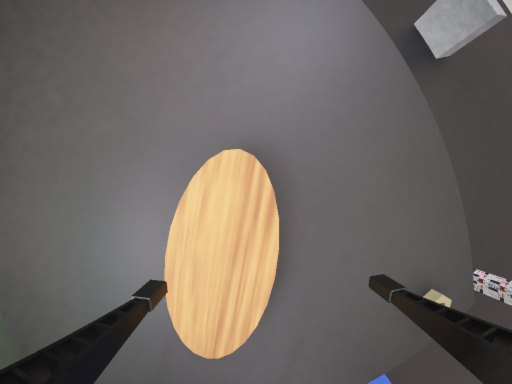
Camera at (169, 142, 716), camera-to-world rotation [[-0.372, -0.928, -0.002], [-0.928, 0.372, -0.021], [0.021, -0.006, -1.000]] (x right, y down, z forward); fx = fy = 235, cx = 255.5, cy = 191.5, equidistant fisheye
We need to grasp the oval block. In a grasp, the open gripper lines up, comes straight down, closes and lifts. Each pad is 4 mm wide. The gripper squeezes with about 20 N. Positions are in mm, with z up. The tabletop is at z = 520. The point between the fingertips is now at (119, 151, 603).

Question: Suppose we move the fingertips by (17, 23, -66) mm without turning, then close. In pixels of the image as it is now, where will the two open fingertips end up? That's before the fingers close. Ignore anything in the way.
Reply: (163, 245) and (299, 246)

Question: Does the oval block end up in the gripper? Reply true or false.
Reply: true

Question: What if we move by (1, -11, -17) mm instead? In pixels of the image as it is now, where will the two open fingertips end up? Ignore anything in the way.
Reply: (191, 269) and (369, 263)

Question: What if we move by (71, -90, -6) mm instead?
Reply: (275, 99) and (434, 118)

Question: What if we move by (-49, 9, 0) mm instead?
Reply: (194, 359) and (370, 348)

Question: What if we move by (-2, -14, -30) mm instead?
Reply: (202, 265) and (366, 260)

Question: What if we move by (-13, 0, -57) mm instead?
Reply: (199, 273) and (339, 270)
